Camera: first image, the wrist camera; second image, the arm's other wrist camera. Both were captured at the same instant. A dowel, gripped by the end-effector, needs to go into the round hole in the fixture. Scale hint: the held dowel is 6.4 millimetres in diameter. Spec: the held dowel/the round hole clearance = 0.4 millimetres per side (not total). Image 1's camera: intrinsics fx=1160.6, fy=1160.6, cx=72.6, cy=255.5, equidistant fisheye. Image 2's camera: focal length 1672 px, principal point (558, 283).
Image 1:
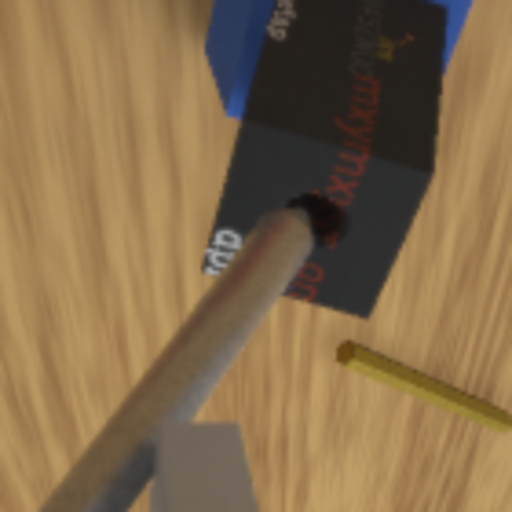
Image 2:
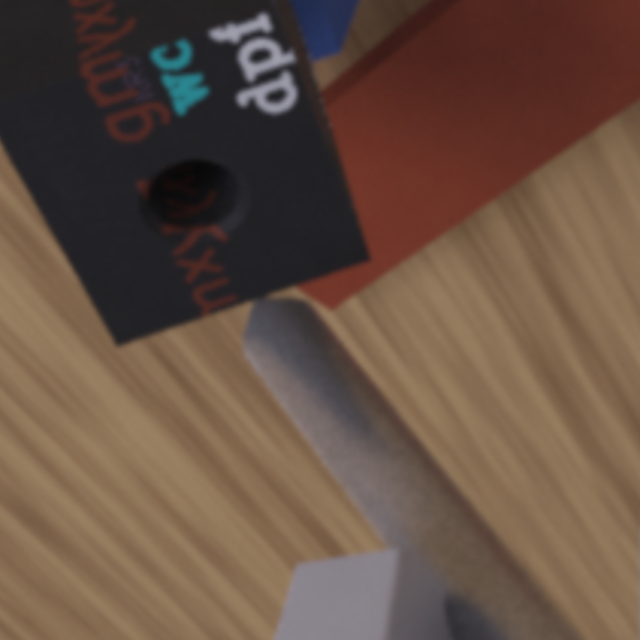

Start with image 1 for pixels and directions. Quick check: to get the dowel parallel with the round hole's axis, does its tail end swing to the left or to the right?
right
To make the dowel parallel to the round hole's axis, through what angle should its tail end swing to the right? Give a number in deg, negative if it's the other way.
17
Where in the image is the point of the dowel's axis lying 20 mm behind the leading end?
(213, 335)
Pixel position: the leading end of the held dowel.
(301, 213)
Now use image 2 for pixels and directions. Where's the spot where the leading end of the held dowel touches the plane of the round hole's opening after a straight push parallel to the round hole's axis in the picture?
(248, 253)
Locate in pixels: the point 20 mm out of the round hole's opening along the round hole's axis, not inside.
(230, 380)
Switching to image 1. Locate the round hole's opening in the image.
(312, 220)
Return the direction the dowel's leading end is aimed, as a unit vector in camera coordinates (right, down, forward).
[0.55, -0.62, 0.56]
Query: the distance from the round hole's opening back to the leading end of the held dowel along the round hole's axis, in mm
6.4
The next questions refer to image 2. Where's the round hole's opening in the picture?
(195, 201)
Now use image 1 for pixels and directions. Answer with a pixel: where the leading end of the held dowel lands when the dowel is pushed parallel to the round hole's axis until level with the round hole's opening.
(309, 173)
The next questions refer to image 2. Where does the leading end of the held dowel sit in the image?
(260, 306)
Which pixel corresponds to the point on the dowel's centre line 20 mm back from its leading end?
(376, 456)
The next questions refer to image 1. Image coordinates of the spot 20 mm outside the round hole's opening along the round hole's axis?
(284, 351)
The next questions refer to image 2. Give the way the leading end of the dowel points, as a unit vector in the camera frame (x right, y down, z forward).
[-0.53, -0.52, 0.67]
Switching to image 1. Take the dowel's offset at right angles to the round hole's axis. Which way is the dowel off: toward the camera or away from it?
Toward the camera, 7.1 mm.
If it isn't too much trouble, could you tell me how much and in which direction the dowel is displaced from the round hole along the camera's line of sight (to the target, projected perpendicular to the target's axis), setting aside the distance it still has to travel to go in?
7.1 mm toward the camera
